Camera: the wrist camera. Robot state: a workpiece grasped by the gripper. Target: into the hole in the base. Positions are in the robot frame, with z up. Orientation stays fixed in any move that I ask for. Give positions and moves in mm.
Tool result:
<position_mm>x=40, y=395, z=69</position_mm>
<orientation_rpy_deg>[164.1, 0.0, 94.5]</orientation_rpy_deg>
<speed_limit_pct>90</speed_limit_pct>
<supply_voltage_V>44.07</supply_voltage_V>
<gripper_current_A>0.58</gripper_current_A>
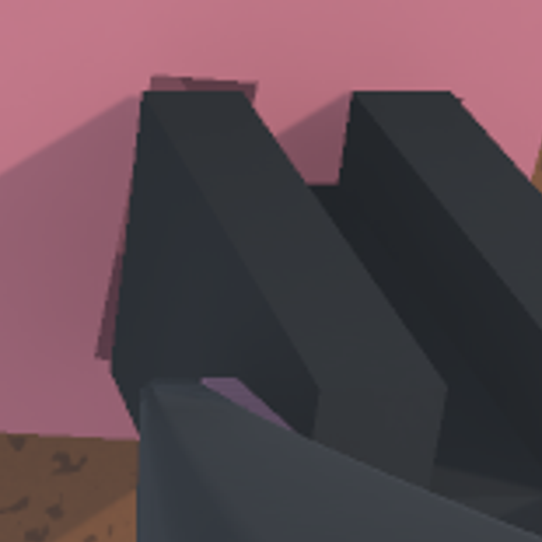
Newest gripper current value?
0.58 A
